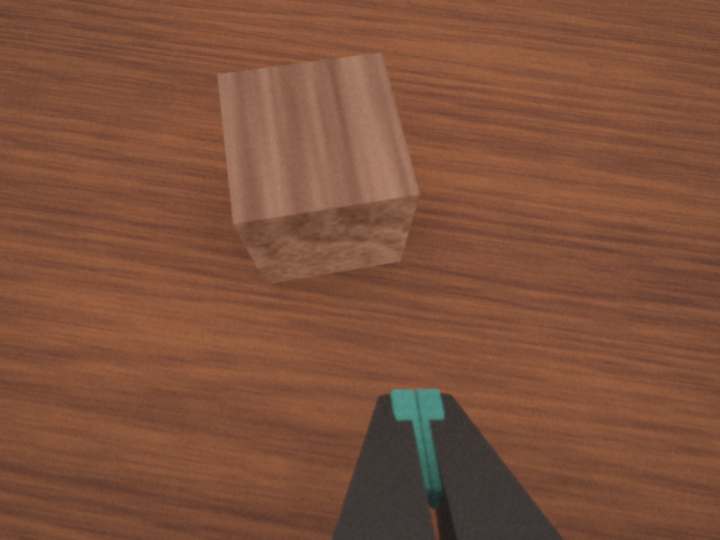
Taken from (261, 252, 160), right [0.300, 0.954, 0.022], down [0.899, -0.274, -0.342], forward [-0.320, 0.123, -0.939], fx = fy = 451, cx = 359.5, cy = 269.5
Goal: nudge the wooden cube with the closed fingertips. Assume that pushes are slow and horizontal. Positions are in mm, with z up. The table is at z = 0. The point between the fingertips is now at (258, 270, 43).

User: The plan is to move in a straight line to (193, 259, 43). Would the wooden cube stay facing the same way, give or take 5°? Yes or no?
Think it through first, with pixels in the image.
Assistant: The push goes from (413, 398) to (302, 191).
In the image, it goes mostly up.
The center of mass is at (319, 178). Projected to the push's height, it's at (315, 148).
The push's line passes left of the center of mass.
Pushing up, left of the center of mass, turns it clockwise.
Answer: No
